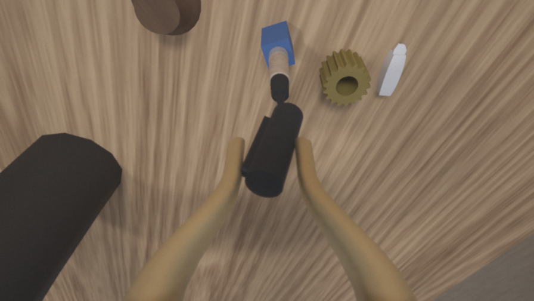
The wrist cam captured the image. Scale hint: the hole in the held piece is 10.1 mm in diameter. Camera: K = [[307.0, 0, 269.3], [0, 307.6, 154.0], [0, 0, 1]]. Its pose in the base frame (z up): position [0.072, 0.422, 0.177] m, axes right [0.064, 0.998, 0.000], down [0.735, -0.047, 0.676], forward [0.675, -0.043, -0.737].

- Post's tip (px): (280, 104)
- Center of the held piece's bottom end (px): (288, 115)
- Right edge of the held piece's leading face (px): (303, 116)
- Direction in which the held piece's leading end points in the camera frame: [0.24, -0.66, 0.71]
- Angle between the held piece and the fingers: 14 degrees
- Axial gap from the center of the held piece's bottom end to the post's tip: 16.4 mm
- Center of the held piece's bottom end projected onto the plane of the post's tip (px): (286, 94)

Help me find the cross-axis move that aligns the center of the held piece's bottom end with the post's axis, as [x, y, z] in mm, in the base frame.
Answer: [5.4, -2.8, 0.0]

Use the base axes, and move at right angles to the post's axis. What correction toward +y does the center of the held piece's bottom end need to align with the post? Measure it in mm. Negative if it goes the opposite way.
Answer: -2.8

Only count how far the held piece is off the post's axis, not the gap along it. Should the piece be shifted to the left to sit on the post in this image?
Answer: Yes

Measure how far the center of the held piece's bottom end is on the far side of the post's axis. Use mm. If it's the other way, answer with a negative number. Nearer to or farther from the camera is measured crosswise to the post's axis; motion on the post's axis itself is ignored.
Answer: -5.3

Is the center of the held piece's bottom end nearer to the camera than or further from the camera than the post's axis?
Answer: Nearer

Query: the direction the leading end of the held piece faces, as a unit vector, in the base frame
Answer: [0.01, 0.24, -0.97]
